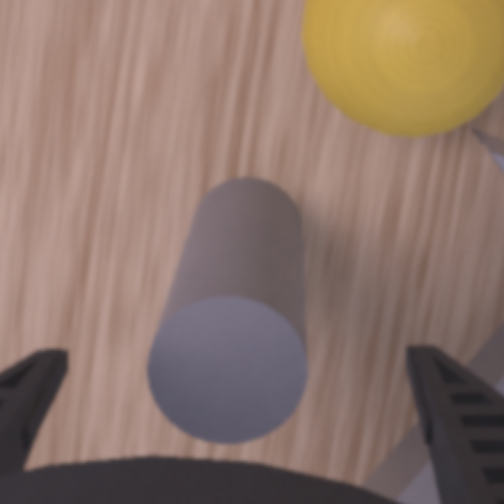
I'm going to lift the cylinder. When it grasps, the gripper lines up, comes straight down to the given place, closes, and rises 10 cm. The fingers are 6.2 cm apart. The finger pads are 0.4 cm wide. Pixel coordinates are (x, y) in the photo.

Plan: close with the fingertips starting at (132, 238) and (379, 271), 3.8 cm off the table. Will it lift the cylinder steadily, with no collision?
Yes.
